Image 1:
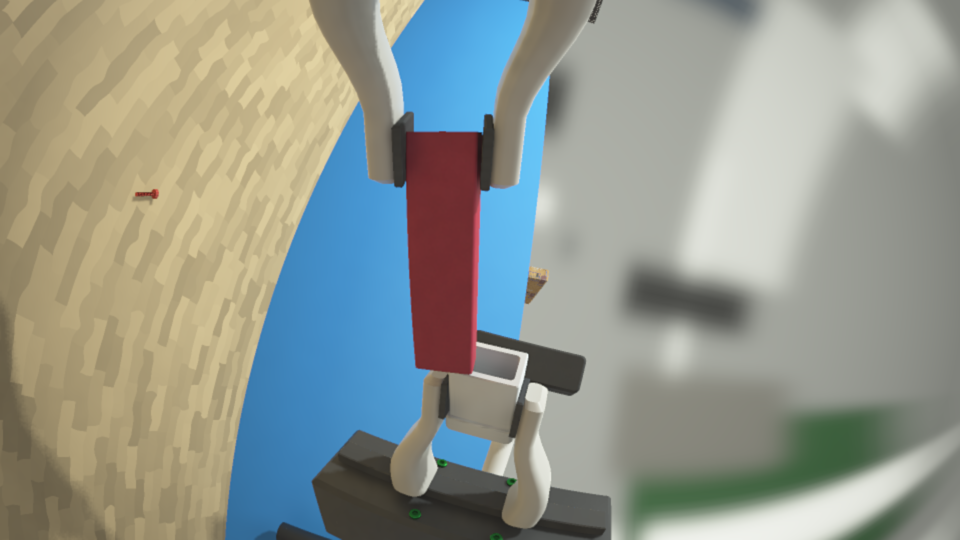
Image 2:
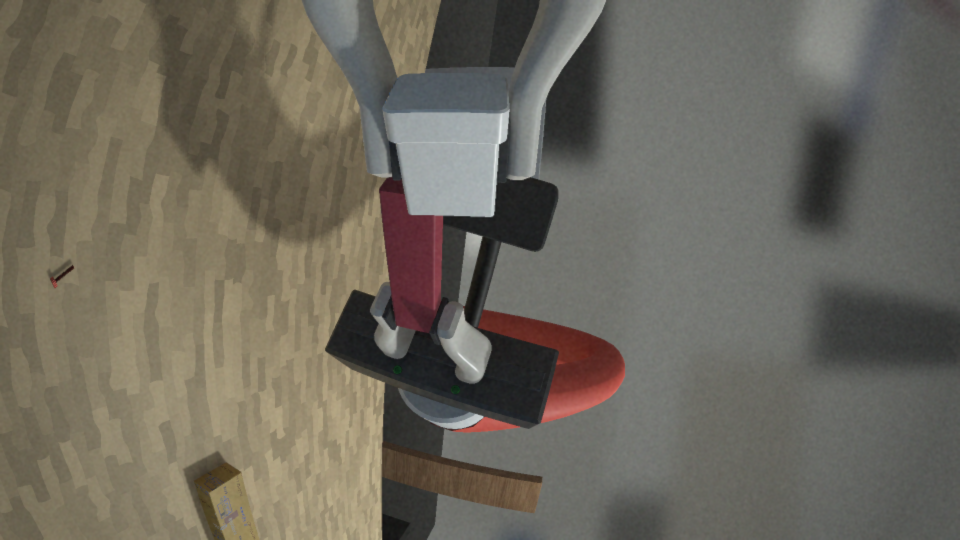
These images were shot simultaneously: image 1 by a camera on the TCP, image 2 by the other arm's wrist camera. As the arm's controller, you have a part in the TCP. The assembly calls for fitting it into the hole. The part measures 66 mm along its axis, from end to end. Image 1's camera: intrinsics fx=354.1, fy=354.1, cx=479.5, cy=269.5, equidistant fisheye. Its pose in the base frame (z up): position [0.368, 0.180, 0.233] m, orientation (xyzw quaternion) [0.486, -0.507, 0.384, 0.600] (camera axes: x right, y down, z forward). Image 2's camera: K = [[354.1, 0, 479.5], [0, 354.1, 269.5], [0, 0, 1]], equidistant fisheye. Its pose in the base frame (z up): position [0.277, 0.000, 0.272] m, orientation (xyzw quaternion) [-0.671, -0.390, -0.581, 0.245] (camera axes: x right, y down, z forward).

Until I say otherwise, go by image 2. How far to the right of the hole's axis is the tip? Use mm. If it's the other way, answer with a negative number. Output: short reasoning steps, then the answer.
Tip at [412, 185], hole at [452, 195]
Gap along the axis ≈ 1.4 mm
Pushed straight in, it lands at [411, 181]
Its miss has a component of 39.5 px to the left
Scale that way ≈ 3.62 px/mm
Offset = 39.5 / 3.62 = 10.9 mm
Answer: -10.9
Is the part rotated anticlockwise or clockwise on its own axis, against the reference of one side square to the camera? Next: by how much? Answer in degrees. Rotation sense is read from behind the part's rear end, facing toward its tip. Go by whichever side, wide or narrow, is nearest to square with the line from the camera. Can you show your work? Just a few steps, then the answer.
Across its tip, its midline runs from [384, 181] to [440, 189]
Square to the camera, that would run from [382, 186] to [441, 184]
So it's rolled about 19° anticlockwise
Answer: anticlockwise, 19°
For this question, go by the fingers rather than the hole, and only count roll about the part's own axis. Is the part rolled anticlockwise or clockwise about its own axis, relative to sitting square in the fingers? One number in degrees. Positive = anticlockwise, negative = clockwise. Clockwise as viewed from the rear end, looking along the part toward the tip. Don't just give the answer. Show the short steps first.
Across its tip, its midline runs from [384, 181] to [440, 189]
Square in the fingers, that would run from [386, 179] to [439, 191]
So it's rolled about 7° clockwise
Answer: -7
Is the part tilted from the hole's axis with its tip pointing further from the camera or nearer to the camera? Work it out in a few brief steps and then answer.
Tip at [412, 185]
50 mm back along its center line: [416, 296]
If it were straight, that would be at [428, 279]
The difference has a component of 17.1 px nearer to the camera
At about 2.18 px/mm, that's 17.1 / 2.18 = 7.8 mm
Its rear end leans asin(7.8 / 50) = 9° that way, so its tip points further from the camera
Answer: further
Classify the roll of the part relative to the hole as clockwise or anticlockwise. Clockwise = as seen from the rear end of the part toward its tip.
anticlockwise
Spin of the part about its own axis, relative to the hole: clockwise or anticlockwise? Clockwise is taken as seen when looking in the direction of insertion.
anticlockwise
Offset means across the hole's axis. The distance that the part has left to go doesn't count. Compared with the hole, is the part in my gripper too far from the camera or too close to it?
It's too far from the camera.
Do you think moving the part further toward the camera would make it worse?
No
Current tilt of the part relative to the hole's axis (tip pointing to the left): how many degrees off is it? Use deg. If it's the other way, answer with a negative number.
-6
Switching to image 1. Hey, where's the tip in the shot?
[446, 361]
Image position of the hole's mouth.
[489, 361]
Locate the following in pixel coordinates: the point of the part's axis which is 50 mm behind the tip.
[444, 195]
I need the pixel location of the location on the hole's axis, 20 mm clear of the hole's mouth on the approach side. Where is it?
[494, 312]
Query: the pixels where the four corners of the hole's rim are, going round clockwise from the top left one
[467, 343], [521, 356], [514, 381], [456, 367]
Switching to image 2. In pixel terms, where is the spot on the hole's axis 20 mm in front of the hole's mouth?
[455, 241]
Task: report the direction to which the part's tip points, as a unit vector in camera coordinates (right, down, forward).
[0.10, -0.69, -0.72]
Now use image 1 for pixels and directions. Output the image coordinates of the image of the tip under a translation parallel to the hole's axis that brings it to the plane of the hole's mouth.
[446, 364]
